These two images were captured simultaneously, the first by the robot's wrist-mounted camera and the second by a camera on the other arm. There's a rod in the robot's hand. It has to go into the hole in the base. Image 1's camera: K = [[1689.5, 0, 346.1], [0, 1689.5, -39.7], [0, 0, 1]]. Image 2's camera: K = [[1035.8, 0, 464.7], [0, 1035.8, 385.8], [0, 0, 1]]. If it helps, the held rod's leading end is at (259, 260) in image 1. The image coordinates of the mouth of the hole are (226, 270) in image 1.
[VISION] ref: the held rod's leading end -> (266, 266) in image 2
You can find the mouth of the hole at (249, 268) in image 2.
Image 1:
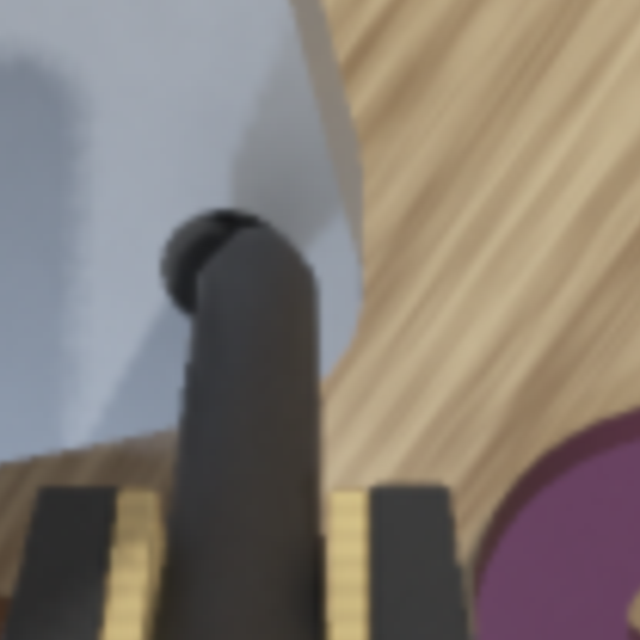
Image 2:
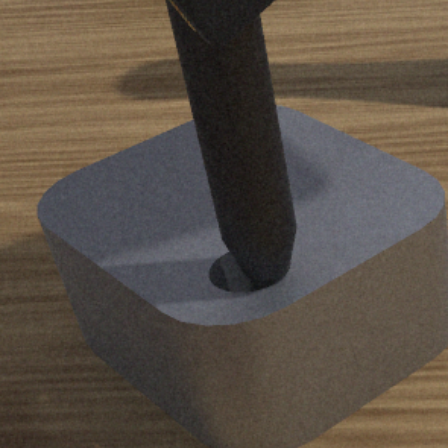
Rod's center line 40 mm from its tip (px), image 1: (242, 586)
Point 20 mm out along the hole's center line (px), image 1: (202, 405)
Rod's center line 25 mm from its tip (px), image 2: (229, 87)
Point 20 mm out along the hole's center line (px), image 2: (217, 128)
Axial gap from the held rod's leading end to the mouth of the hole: 0.001 m
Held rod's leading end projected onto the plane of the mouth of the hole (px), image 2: (268, 274)
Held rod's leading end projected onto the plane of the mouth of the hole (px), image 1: (260, 253)

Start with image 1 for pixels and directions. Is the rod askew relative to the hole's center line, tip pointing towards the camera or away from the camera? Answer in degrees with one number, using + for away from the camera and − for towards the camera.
0.4

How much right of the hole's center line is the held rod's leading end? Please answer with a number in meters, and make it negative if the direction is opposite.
0.002

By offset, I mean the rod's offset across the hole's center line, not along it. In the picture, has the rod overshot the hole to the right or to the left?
It has overshot to the right.

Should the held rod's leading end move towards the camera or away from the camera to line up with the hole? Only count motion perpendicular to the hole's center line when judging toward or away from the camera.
Away

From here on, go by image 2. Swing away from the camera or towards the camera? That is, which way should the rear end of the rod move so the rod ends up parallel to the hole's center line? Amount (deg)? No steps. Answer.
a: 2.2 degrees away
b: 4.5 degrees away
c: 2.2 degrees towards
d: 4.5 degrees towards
a

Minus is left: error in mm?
2 mm

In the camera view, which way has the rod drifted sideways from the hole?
To the right
